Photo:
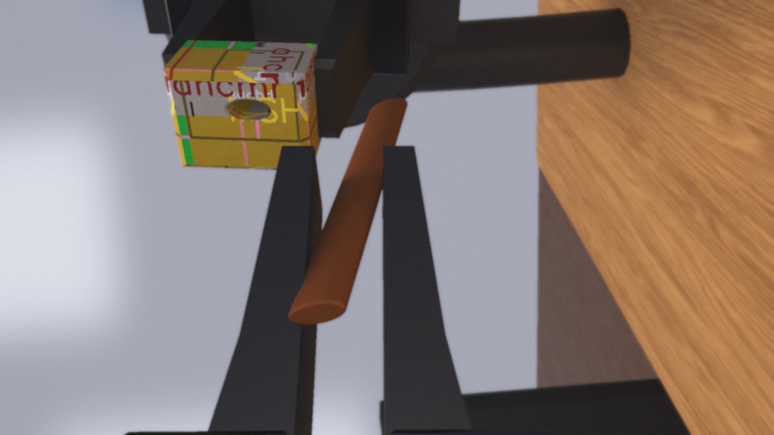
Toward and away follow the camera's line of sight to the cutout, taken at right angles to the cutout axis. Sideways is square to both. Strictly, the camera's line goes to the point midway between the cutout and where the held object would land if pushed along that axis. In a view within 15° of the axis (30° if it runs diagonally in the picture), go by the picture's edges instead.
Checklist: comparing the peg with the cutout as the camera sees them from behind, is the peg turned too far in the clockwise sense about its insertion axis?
No
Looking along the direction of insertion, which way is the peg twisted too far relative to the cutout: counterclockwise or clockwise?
counterclockwise
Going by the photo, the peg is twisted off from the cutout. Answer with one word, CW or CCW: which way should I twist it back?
CW
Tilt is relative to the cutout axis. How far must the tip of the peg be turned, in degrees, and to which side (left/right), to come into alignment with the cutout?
5 degrees, left
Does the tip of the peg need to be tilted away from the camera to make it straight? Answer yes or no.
yes
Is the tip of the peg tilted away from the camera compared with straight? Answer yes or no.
no
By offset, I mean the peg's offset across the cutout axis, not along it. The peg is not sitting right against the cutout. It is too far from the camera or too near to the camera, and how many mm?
Too near to the camera, by 12.0 mm.
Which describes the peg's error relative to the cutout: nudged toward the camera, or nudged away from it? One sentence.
It's nudged toward the camera.
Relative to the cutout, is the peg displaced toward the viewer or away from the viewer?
Toward the viewer
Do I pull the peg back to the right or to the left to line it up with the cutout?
left
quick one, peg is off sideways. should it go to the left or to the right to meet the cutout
to the left
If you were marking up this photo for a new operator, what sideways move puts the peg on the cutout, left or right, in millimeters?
Left, 24.0 mm
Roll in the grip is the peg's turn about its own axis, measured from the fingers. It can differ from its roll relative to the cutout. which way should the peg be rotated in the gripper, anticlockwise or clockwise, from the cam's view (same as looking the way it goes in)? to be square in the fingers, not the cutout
clockwise
